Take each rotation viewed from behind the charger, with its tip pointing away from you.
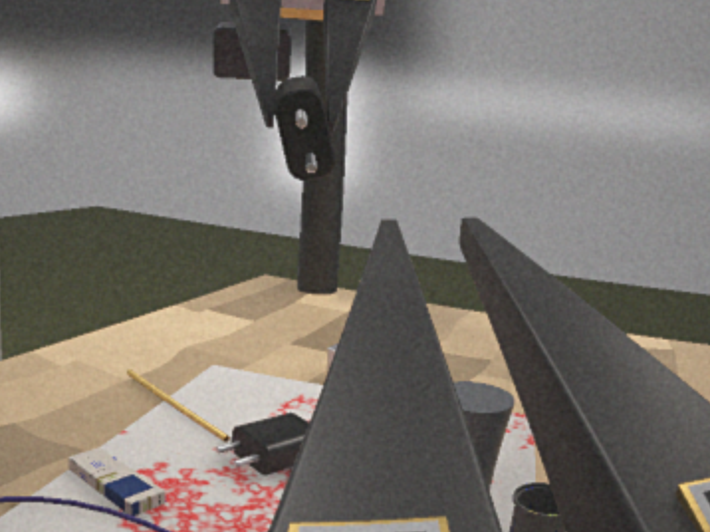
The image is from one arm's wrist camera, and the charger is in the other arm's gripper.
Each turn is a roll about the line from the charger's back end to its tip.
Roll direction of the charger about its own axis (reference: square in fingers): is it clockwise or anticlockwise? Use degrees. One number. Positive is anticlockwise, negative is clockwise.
-16
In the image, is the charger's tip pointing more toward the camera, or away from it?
toward
